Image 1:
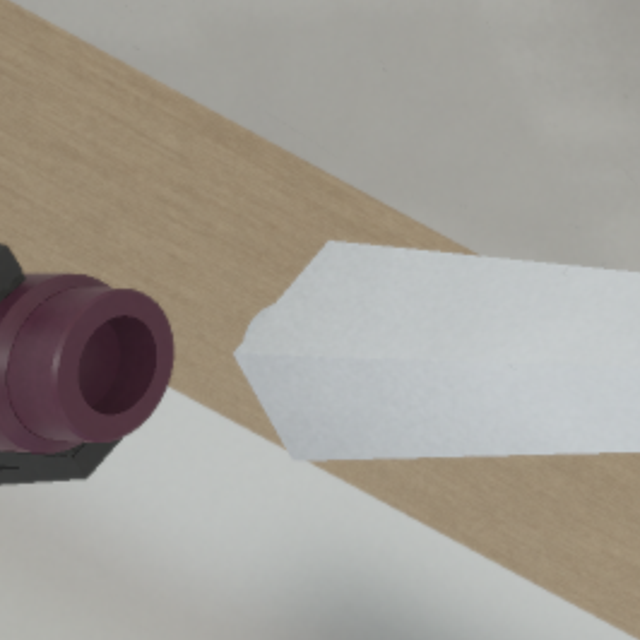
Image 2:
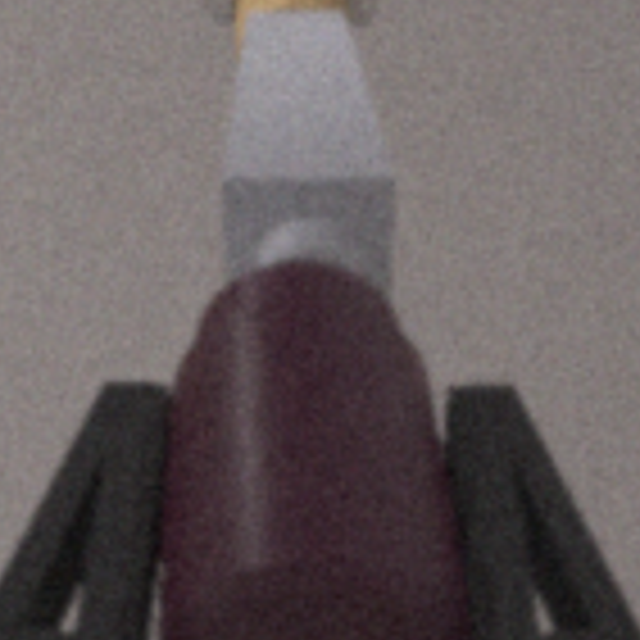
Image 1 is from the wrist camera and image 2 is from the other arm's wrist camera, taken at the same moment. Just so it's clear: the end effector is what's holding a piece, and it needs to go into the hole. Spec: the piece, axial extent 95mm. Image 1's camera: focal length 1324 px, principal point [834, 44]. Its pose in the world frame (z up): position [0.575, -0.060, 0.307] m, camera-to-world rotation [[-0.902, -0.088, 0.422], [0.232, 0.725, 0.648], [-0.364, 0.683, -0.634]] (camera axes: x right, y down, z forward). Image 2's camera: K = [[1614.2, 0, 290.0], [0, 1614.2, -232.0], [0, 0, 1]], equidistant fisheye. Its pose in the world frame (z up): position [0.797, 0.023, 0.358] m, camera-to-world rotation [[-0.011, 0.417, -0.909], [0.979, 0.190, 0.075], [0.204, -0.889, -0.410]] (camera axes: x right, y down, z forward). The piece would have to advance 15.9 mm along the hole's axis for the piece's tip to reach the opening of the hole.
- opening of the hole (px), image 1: [118, 364]
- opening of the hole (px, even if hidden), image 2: [298, 345]
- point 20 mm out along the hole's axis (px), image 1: [268, 371]
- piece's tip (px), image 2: [310, 291]
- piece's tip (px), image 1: [271, 346]
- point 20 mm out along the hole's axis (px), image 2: [291, 220]
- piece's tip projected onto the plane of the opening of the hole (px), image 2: [318, 396]
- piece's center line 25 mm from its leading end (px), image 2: [301, 161]
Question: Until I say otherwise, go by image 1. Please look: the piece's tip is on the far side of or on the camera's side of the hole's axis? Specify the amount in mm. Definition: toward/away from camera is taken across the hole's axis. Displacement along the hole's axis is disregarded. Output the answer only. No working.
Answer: 4.8 mm to the far side
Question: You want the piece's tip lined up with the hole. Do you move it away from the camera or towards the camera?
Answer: towards
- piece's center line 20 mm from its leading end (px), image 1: [426, 352]
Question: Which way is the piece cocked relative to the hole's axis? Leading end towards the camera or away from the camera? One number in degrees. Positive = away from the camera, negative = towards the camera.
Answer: 0
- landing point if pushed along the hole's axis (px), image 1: [156, 342]
